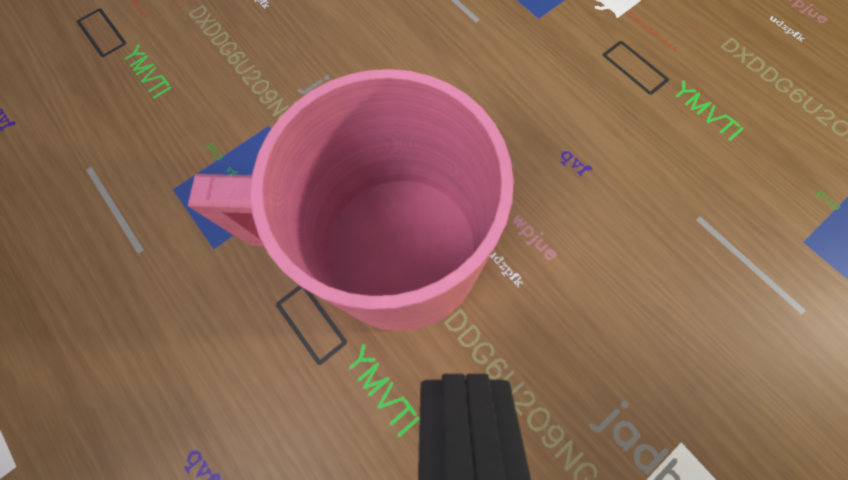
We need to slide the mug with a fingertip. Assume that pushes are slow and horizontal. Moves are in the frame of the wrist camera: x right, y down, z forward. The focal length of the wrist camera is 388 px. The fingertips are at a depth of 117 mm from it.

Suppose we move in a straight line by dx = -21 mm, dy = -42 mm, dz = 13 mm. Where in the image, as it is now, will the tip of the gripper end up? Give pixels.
(397, 252)

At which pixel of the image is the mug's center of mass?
(381, 227)

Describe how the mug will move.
It slides along with almost no turn.

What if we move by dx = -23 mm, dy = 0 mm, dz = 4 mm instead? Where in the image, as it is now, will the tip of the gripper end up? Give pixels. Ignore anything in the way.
(390, 387)

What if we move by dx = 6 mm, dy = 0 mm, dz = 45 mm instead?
(467, 350)

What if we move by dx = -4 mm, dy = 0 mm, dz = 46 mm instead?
(443, 350)
